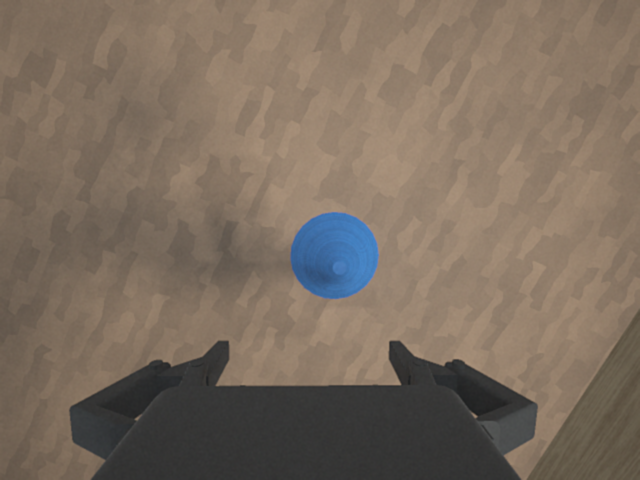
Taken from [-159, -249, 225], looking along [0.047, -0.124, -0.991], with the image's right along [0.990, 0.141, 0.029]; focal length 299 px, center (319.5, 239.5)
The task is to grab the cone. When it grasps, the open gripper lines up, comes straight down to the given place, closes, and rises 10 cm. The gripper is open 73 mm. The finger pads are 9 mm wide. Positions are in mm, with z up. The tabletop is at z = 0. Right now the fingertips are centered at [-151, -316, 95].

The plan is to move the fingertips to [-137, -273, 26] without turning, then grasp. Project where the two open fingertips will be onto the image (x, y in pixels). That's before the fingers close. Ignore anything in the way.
[285, 242] and [393, 243]

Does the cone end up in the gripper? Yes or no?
No
